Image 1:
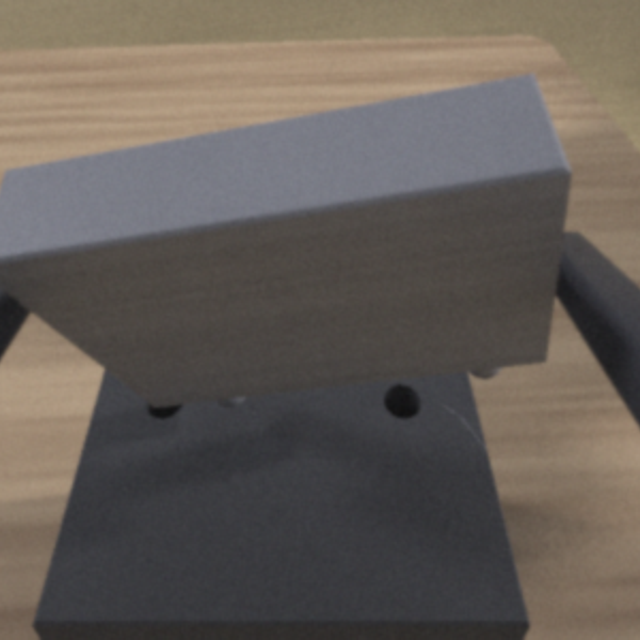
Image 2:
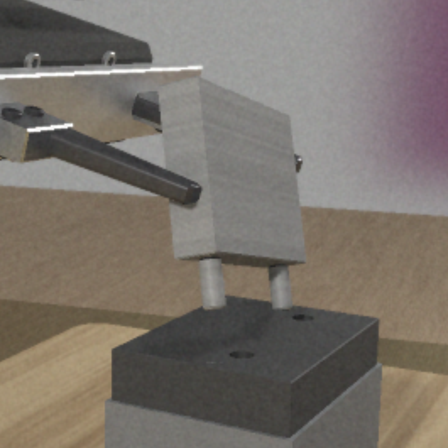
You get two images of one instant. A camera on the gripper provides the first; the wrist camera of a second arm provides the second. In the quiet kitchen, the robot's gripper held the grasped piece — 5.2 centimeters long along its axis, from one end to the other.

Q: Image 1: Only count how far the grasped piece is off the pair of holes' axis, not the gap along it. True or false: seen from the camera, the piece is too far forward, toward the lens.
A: True
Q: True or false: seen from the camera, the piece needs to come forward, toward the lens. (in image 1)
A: False
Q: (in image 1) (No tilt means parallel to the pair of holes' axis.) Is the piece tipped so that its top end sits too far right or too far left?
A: left
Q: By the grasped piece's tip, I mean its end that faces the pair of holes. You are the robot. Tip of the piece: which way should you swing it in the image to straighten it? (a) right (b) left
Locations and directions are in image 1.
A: b
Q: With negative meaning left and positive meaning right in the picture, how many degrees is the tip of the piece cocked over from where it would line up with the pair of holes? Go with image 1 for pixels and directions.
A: 13°
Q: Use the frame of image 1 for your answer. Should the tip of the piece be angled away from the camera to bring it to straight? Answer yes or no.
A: no
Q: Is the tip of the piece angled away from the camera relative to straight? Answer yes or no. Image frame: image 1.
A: yes
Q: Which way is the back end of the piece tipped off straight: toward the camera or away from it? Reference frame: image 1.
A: The back end is tipped toward the camera.
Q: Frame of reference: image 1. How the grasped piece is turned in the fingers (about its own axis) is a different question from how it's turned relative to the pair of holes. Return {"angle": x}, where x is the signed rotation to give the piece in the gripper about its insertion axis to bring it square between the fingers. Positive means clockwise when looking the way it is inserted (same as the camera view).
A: {"angle": 2}
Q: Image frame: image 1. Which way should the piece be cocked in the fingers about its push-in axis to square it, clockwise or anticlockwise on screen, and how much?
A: clockwise, 2°
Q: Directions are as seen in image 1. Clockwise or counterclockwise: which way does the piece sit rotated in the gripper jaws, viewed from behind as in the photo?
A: Counterclockwise
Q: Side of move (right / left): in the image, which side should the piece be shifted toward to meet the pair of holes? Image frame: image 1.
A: Left
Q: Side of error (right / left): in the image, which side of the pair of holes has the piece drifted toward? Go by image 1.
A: Right
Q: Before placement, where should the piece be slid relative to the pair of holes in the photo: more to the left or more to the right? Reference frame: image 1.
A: It should be slid more to the left.
